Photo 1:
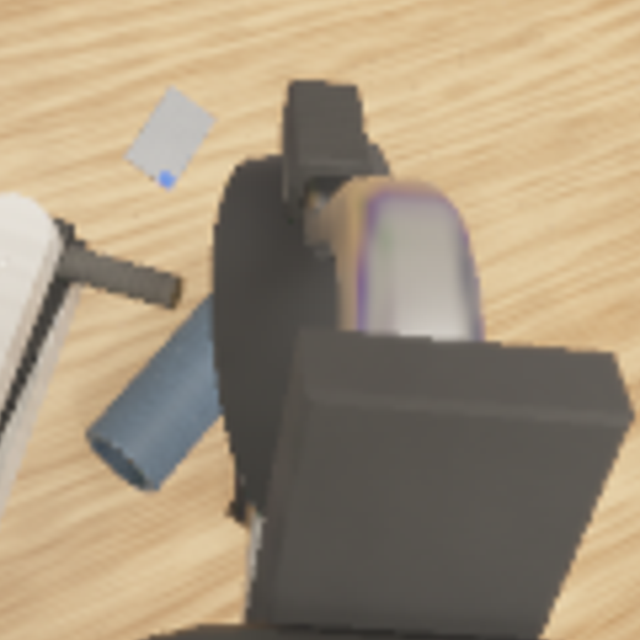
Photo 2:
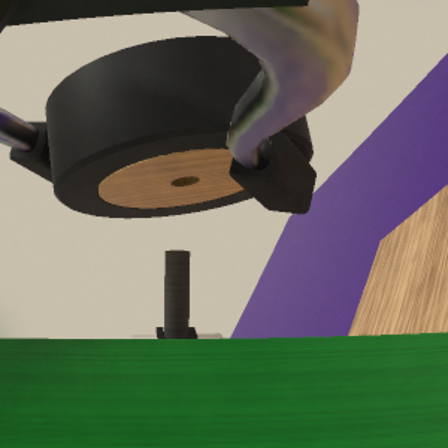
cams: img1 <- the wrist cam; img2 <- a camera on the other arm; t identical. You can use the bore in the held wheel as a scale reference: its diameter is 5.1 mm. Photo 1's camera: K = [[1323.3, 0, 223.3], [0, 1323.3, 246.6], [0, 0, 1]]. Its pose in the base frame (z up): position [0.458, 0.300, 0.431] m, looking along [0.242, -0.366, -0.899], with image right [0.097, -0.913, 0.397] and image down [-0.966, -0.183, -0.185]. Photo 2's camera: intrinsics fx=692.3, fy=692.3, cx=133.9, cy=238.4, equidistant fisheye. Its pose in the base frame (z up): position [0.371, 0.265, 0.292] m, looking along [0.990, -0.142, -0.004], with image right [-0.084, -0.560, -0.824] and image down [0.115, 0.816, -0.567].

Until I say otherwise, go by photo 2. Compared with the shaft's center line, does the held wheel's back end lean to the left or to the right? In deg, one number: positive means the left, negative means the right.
9.0
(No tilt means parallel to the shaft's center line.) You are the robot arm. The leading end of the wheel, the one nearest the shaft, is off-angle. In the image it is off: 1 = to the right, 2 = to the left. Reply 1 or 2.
1
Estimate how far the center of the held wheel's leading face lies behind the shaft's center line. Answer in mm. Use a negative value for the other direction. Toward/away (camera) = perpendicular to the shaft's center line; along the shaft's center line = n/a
-3
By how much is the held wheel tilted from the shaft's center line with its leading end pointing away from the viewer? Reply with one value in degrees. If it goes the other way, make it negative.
-18.8
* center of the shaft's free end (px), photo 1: (177, 293)
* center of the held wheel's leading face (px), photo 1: (266, 344)
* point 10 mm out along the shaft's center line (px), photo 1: (254, 315)
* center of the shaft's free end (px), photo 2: (177, 251)
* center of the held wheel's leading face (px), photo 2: (185, 181)
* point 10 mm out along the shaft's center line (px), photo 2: (177, 194)
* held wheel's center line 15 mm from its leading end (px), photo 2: (171, 101)
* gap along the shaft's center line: 12 mm
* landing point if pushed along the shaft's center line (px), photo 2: (184, 253)
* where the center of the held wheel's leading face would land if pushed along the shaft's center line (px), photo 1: (171, 317)
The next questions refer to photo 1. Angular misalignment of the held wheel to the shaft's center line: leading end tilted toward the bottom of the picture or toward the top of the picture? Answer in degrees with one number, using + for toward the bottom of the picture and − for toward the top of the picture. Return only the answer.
20.5
